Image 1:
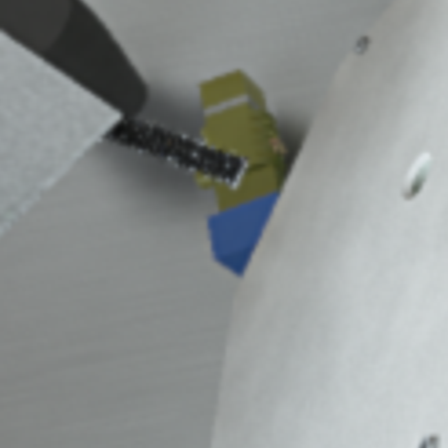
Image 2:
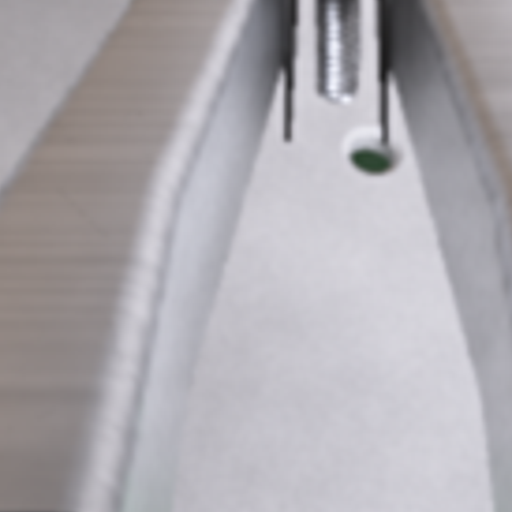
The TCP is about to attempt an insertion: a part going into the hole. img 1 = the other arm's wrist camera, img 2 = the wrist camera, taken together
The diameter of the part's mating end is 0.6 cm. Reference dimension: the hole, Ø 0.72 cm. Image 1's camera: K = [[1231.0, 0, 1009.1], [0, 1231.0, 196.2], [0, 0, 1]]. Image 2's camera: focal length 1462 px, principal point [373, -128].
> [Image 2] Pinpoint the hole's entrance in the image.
[372, 150]

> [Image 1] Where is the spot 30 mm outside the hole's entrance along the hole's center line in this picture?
[237, 108]

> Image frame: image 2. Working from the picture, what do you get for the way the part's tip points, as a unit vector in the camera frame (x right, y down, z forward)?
[-0.02, 0.78, 0.62]

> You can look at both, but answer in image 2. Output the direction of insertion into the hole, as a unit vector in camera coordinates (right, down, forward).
[-0.17, 0.75, 0.63]

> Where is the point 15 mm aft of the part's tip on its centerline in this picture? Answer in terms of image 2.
[337, 5]

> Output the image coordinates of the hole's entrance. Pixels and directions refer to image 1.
[417, 176]

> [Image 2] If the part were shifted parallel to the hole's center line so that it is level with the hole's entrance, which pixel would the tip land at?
[311, 195]

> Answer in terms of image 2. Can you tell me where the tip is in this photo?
[337, 87]

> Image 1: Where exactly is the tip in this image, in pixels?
[241, 173]

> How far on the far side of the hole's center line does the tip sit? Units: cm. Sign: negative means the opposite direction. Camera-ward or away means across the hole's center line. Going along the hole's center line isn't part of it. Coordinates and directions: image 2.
-1.09

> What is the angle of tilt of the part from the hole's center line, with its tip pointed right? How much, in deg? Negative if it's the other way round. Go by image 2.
9

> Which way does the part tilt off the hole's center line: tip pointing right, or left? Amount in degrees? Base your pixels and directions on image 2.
Right, 9°

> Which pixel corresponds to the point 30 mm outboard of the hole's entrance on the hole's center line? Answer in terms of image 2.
[411, 9]

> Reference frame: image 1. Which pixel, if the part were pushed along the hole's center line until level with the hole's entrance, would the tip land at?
[378, 220]
